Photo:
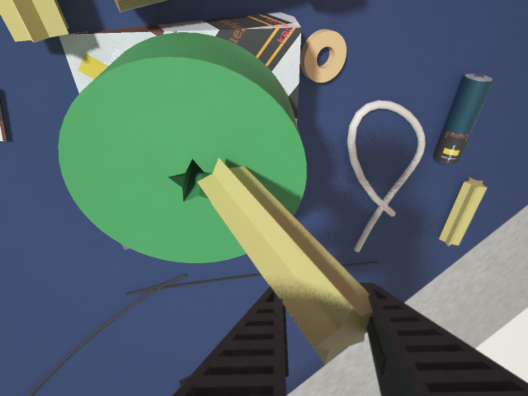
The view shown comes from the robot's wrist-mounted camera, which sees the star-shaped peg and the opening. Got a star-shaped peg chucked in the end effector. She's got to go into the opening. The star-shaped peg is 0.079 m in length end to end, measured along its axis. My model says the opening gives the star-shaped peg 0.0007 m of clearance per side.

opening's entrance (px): (196, 183)
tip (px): (222, 180)
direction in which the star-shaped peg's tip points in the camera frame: [-0.48, -0.51, 0.71]
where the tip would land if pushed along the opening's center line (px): (223, 173)
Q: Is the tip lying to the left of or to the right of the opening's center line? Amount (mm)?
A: 10.5 mm right
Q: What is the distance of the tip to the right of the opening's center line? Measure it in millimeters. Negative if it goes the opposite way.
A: 10.5
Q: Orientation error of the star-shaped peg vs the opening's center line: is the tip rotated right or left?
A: left
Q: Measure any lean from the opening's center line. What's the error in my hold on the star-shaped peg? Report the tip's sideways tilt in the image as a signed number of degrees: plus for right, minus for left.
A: -25°
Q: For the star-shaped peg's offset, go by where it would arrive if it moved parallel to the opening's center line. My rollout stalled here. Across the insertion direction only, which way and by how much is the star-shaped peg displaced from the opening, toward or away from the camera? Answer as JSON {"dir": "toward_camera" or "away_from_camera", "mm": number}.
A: {"dir": "toward_camera", "mm": 7.3}
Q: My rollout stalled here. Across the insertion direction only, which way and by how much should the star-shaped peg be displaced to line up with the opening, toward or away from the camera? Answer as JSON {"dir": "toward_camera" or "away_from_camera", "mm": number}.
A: {"dir": "away_from_camera", "mm": 7.3}
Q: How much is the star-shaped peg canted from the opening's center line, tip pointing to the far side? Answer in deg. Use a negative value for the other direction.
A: 7
